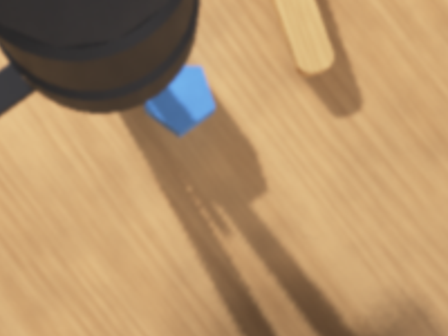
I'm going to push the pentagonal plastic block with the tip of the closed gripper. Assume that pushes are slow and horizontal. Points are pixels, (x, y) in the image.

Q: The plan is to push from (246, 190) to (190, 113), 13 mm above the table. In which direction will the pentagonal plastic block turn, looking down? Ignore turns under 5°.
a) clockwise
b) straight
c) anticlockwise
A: b

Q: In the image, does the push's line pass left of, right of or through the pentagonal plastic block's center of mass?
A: Through it
